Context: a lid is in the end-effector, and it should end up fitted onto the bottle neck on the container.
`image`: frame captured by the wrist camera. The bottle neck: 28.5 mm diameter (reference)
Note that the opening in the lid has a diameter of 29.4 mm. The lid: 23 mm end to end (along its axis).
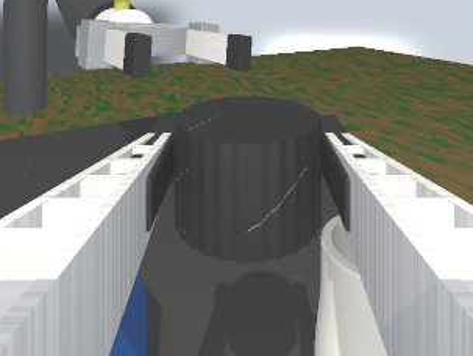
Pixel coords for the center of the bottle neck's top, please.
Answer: (379, 241)
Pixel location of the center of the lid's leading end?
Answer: (247, 212)
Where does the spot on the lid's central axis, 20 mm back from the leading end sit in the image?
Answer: (247, 128)
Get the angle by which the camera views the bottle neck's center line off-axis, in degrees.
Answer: 58°
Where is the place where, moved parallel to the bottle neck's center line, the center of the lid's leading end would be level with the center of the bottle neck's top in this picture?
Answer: (247, 253)
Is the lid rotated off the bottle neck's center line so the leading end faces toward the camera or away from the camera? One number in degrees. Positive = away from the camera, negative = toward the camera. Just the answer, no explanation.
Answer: 0
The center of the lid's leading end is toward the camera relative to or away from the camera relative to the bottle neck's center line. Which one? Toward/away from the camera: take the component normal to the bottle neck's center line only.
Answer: toward
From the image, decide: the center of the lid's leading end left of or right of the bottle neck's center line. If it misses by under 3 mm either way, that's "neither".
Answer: left
